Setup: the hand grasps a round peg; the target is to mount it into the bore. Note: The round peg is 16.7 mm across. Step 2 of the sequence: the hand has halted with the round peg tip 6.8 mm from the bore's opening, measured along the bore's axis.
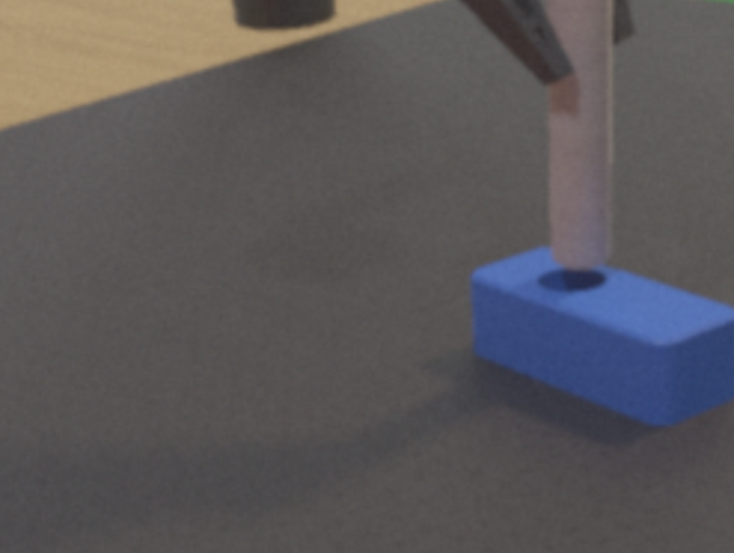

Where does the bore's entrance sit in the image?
x=572, y=279
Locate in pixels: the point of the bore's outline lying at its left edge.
x=537, y=280
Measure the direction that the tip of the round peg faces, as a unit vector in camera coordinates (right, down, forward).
[0.05, 0.81, 0.59]
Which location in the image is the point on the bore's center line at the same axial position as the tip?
x=571, y=256
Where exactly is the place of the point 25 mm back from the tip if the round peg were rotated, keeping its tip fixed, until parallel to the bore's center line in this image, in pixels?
x=578, y=166
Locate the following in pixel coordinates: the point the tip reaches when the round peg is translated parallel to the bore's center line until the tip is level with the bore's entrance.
x=581, y=275
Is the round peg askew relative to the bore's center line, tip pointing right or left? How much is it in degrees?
Left, 0.9°
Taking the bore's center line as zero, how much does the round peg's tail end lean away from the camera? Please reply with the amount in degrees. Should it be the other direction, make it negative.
-14.1
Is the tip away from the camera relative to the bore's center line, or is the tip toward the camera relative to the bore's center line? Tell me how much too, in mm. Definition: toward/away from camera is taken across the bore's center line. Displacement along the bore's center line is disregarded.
Hard to tell from this view: probably between 4.0 mm toward and 7.0 mm away. I'd look again from closer, or from another side.
